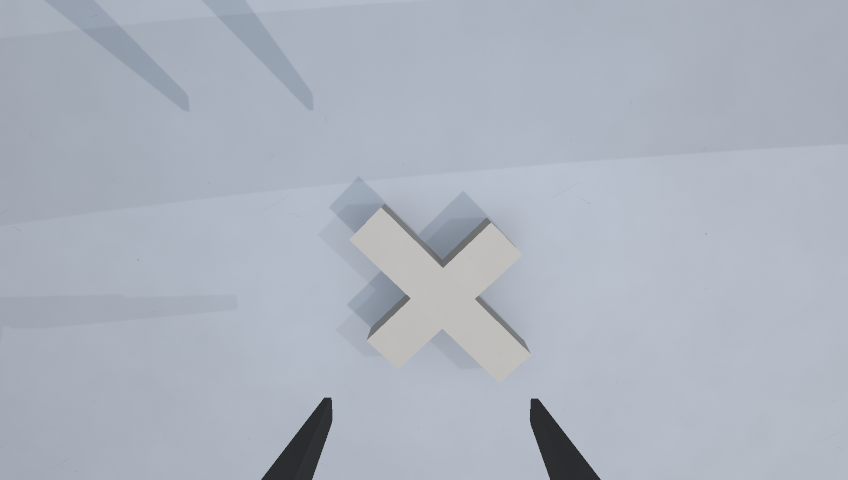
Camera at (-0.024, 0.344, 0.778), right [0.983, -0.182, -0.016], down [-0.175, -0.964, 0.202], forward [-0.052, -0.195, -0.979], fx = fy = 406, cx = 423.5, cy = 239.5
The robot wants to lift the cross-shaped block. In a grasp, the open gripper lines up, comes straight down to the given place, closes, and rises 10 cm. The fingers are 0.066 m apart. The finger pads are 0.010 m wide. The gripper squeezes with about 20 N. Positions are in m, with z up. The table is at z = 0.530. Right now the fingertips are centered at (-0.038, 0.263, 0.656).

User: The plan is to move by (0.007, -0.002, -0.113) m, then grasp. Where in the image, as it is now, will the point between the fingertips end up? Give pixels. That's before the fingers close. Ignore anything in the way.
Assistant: (442, 295)

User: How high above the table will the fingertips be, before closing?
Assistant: 0.013 m

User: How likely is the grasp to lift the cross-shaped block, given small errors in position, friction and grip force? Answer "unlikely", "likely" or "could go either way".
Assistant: likely
